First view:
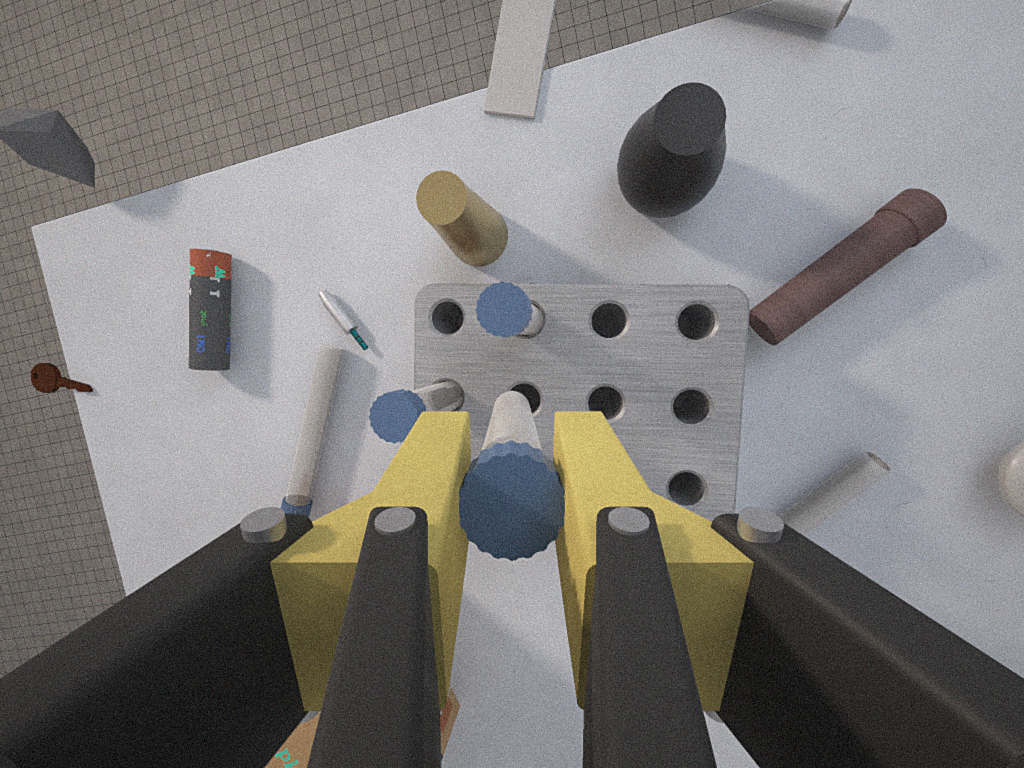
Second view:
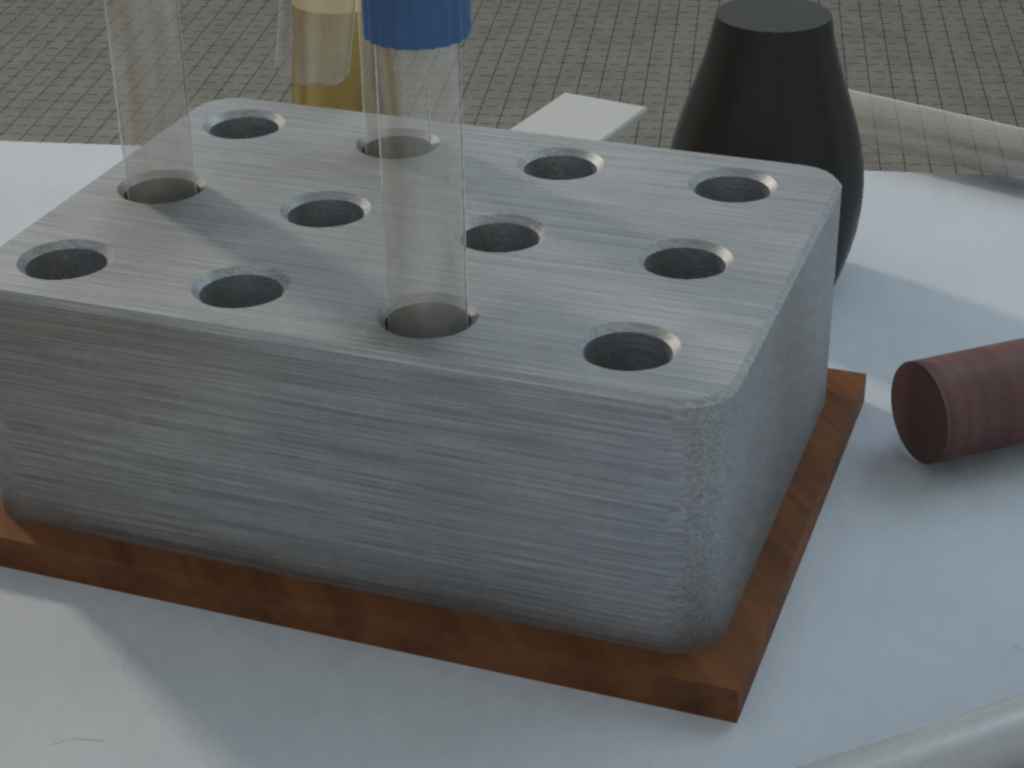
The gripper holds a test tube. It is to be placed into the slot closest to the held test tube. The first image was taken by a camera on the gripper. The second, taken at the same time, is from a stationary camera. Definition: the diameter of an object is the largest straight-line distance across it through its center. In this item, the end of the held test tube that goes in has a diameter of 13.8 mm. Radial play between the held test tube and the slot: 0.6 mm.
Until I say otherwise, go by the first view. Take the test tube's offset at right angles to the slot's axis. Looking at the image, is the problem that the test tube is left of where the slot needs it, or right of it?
It's left of it.
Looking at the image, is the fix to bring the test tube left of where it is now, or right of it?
The fix is to bring it right.
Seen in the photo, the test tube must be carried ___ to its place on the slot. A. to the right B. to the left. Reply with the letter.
A
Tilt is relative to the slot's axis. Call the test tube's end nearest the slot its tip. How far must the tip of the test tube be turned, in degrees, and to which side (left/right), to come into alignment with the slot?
9 degrees, right
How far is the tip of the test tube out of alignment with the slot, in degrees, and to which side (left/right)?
9 degrees, left
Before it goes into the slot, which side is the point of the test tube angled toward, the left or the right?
It's angled toward the left.
